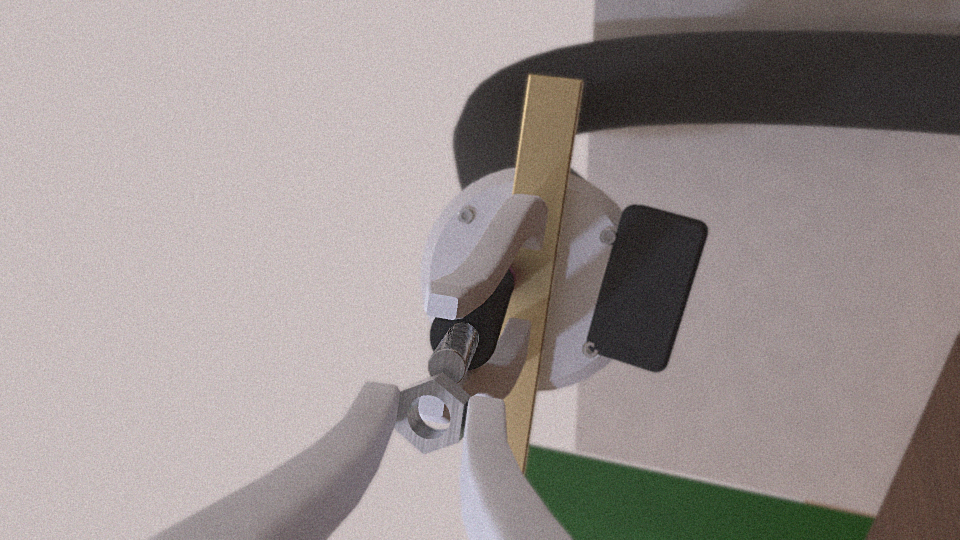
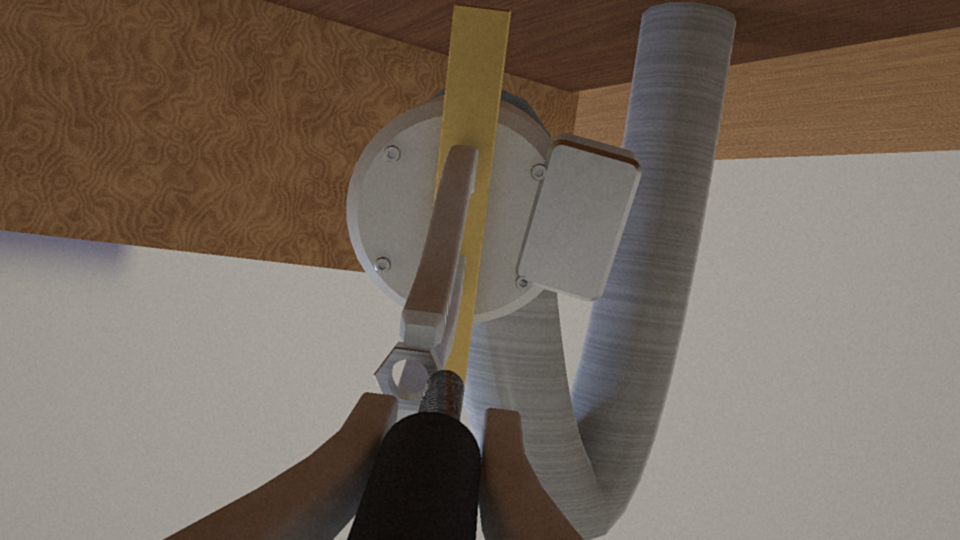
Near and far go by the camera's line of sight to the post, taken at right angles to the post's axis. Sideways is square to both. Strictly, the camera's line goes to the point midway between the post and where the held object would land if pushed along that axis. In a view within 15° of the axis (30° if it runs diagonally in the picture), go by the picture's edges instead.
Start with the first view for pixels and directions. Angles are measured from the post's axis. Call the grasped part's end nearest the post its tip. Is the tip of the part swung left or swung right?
It's swung right.

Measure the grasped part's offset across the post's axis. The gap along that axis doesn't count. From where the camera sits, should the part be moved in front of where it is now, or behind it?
in front
